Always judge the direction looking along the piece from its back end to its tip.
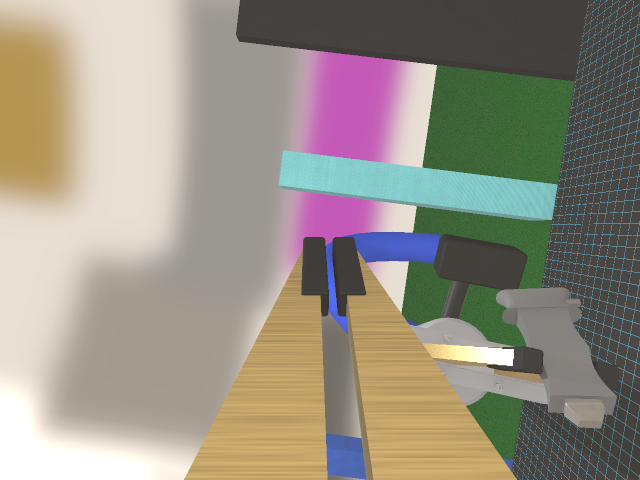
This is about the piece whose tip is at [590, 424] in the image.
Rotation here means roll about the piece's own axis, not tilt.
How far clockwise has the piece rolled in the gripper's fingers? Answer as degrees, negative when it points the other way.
17.3
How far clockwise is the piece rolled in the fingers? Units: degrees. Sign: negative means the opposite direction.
17.3
